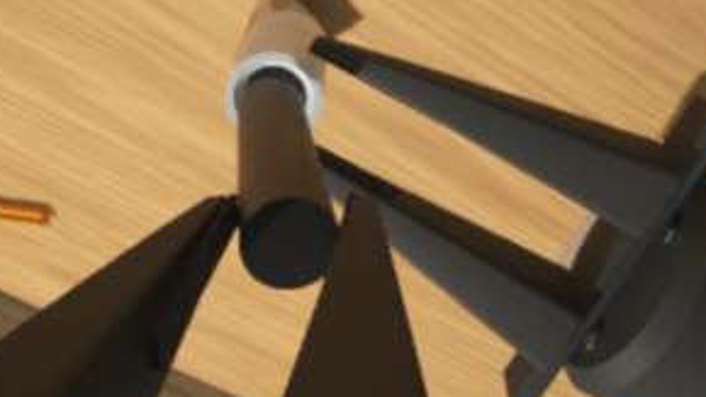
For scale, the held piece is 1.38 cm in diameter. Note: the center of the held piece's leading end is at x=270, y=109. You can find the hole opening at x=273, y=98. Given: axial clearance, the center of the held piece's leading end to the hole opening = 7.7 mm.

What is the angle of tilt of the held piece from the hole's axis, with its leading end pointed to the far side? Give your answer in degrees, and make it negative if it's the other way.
4.8

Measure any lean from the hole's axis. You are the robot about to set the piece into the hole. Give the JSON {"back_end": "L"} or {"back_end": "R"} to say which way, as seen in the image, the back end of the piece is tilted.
{"back_end": "R"}

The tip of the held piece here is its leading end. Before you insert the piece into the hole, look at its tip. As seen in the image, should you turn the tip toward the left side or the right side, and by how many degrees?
The right side, 6.3 degrees

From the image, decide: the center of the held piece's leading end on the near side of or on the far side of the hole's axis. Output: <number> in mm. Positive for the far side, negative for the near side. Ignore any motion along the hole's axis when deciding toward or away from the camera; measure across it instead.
0
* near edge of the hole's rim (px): x=282, y=68
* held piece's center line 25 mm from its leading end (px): x=276, y=144
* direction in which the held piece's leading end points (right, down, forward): [-0.25, -0.30, 0.92]
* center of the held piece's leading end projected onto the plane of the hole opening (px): x=273, y=98
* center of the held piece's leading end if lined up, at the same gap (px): x=270, y=109
